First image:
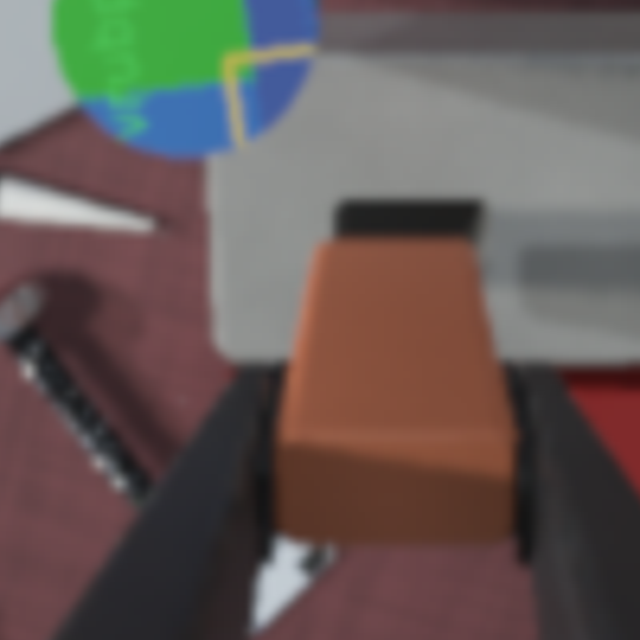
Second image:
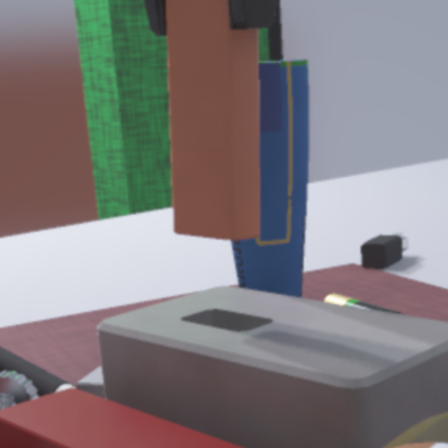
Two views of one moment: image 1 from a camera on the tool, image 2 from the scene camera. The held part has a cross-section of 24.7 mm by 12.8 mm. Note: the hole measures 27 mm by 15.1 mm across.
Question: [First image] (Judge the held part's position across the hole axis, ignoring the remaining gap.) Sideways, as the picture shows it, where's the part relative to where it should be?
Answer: Too far left

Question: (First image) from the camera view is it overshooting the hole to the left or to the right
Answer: to the left

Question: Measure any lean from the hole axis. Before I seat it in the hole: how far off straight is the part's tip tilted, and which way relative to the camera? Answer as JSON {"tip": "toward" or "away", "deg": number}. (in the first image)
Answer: {"tip": "away", "deg": 4}

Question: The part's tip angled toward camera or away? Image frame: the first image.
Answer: away

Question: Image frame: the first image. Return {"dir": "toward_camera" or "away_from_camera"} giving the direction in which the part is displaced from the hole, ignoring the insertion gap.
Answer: {"dir": "toward_camera"}

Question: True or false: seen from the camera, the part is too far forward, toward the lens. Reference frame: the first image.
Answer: True

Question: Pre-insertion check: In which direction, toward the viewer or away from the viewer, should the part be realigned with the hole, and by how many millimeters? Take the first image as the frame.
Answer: Away from the viewer, 1.4 mm
